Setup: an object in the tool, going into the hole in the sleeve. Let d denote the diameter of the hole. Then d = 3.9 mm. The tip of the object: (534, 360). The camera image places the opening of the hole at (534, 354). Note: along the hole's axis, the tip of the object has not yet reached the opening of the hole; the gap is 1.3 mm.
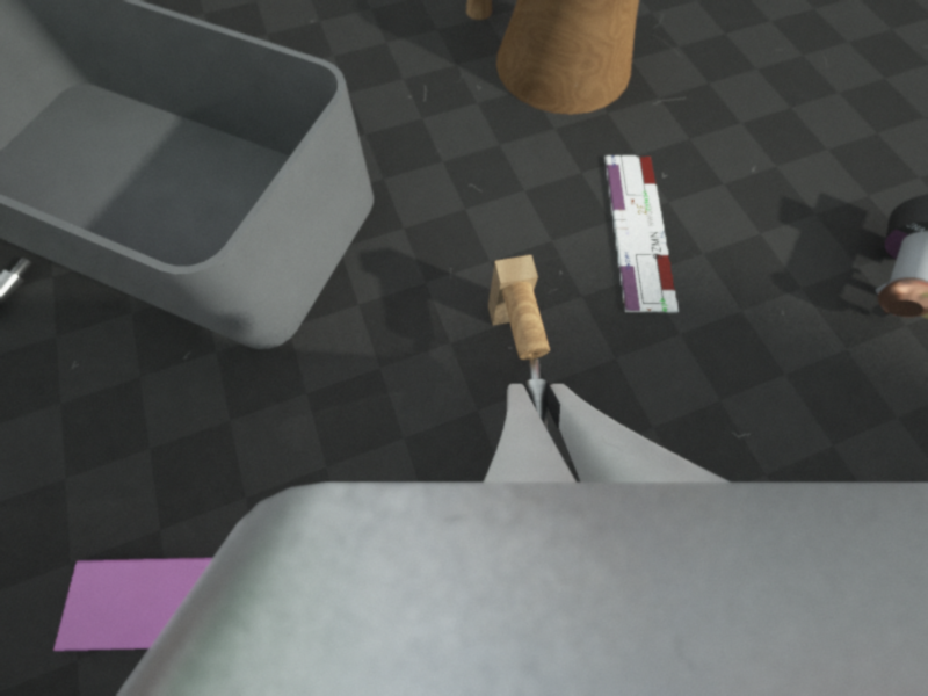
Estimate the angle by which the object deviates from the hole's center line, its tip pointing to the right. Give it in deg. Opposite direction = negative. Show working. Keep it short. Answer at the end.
Tip at (534, 360)
10 mm back along its center line: (536, 388)
If it were straight, that would be at (541, 388)
The difference has a component of 5.2 px to the left
At about 3.02 px/mm, that's 5.2 / 3.02 = 1.7 mm
Its rear end leans asin(1.7 / 10) = 10° that way, so its tip points to the right
So: 10
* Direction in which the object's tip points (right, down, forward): [0.00, -0.92, 0.39]
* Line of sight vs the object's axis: 69°
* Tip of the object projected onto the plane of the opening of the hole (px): (533, 357)
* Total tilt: 11°
